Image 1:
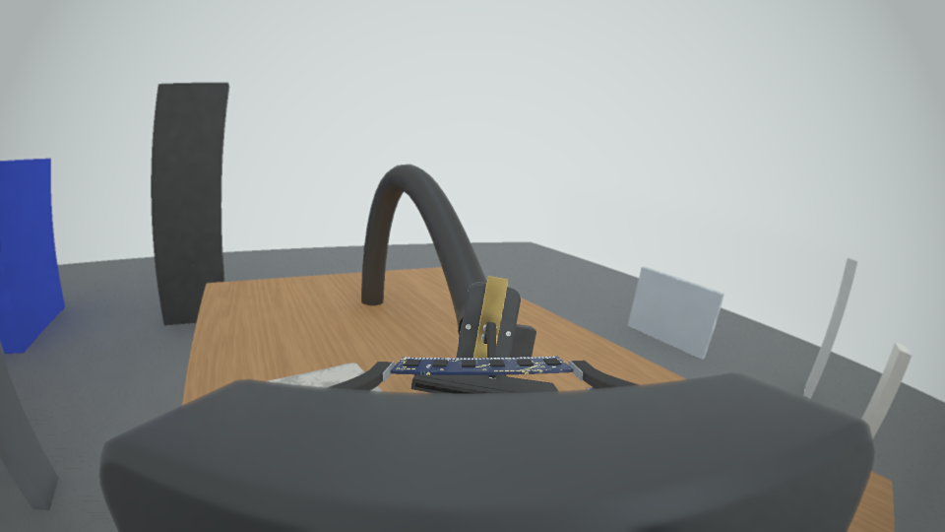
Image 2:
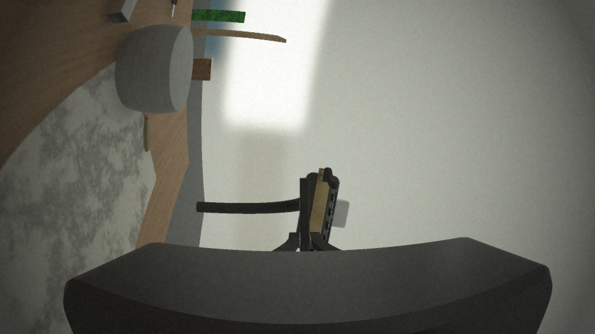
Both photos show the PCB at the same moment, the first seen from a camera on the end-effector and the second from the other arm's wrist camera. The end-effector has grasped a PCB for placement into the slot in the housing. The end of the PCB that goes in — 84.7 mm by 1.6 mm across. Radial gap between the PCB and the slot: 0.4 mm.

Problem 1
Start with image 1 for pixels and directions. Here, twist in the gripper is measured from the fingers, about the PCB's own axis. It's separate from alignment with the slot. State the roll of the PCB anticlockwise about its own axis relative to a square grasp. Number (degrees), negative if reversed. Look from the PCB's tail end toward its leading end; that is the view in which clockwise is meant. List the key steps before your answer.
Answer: Across its leading end, its midline runs from (406, 358) to (554, 357)
Square in the fingers, that would run from (406, 358) to (554, 357)
So it's rolled about 0°
So: 0

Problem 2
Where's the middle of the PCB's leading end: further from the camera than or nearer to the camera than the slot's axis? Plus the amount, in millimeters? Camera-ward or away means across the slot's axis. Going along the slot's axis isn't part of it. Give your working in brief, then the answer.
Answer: Image 1: leading end at (480, 359), slot at (490, 397)
Image 2: leading end at (327, 237), slot at (303, 228)
Let g be the gap along the axis, d the offset away from image 1's camera, and s the offset to the right in image 1
s ≈ -2.6 mm
In image 1 it looks -21.5 mm out along the axis: 0.34 g + 0.94 d + 0.02 s = -21.5
In image 2 it looks 21.0 mm across the axis (right is positive): -0.92 d + 0.4 s = 21.0
Solving: g = 3.2 mm, d = -24.0 mm
So: nearer, 24.0 mm

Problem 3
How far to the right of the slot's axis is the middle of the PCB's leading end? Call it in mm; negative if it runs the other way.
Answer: -2.6

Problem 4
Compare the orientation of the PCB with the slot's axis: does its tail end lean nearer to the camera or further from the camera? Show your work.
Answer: If it were straight, the PCB would be seen about 14° from end-on
It's seen about 12° from end-on
Its tail end leans 14 - 12 = 2° nearer to the camera, so its leading end points further from the camera
So: nearer

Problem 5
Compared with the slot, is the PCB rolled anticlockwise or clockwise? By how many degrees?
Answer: anticlockwise, 10°

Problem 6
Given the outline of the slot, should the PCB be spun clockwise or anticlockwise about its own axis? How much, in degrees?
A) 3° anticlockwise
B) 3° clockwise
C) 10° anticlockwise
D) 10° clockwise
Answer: D
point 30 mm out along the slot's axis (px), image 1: (493, 418)
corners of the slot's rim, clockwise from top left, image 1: (417, 383), (561, 405), (560, 409), (416, 387)
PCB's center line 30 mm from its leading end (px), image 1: (482, 372)
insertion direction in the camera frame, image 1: [0.00, -0.01, 1.00]
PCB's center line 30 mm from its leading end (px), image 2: (324, 229)
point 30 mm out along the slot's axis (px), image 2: (302, 221)
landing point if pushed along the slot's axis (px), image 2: (328, 238)
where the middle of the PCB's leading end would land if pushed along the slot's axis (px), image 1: (480, 357)

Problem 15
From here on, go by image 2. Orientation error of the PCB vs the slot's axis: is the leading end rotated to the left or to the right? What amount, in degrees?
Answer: left, 2°

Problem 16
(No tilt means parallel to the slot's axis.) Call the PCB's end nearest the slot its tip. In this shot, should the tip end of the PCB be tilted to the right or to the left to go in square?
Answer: It should be tilted to the right.
